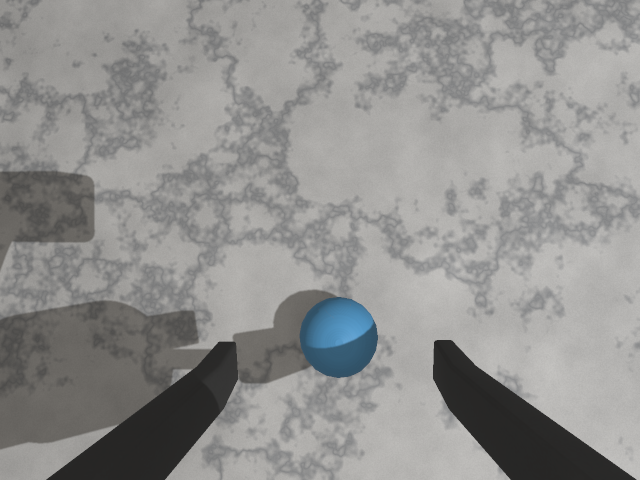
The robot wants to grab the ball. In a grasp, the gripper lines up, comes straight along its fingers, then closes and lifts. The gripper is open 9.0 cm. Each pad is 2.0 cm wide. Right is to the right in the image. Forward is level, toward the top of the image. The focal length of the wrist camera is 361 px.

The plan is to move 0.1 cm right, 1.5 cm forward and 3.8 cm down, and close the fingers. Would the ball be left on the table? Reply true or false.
false
